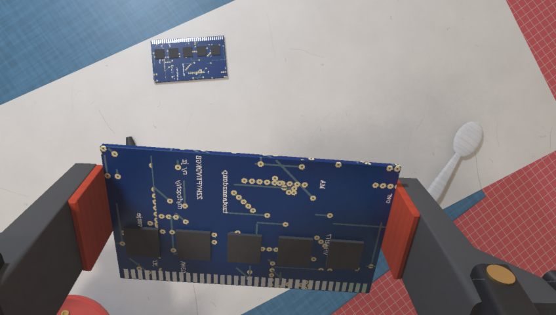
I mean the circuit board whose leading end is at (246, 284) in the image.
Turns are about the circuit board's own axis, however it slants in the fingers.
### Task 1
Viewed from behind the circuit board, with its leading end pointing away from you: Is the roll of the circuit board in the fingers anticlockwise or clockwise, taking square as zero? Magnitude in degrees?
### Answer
3 degrees clockwise

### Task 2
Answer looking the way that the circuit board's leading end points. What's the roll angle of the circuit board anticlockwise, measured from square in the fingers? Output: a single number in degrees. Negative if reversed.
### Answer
-3

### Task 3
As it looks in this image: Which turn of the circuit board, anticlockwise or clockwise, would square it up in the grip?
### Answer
Anticlockwise

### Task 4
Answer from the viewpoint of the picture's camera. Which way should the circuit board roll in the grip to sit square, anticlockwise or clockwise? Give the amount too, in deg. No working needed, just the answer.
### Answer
3 degrees anticlockwise

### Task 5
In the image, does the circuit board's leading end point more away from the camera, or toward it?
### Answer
Away
